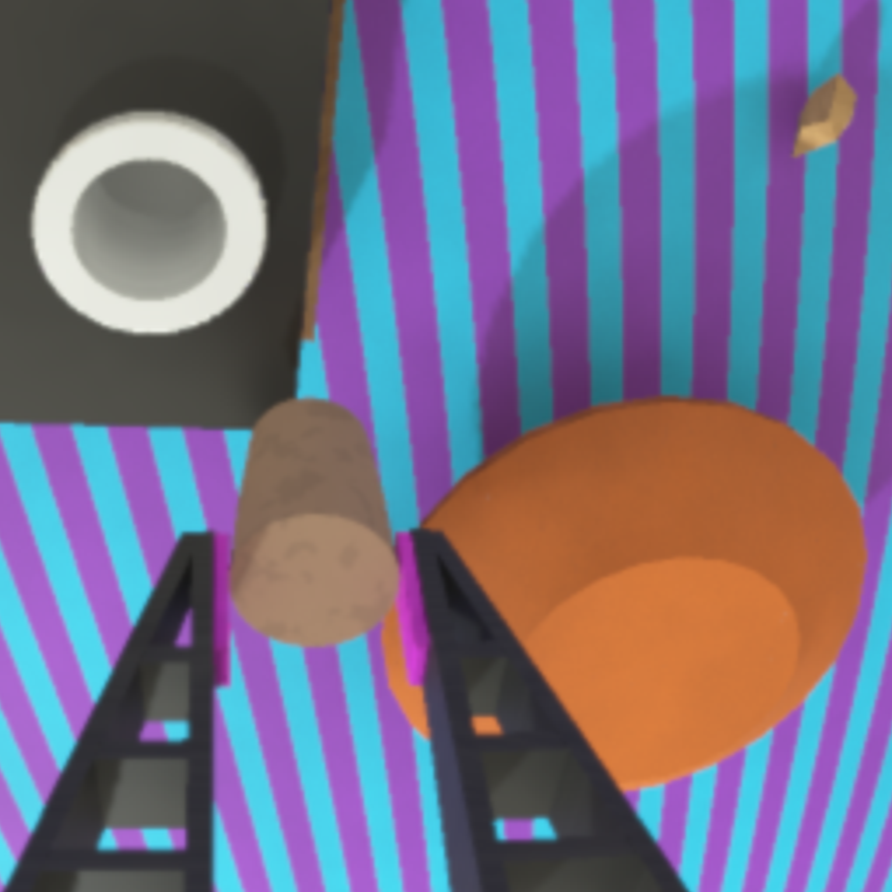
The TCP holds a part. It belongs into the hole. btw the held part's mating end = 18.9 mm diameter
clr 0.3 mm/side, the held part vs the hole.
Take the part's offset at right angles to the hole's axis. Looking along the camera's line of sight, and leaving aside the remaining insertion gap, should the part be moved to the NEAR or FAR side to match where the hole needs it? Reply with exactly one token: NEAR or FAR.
NEAR
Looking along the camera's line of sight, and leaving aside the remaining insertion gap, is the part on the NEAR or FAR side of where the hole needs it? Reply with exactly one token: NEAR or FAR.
FAR
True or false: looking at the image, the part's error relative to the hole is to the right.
True
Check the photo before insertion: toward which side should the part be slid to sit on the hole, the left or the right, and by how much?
The left, 21 mm
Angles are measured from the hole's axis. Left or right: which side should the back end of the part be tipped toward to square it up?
Right
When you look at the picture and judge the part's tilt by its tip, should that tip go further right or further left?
The tip should go further left.
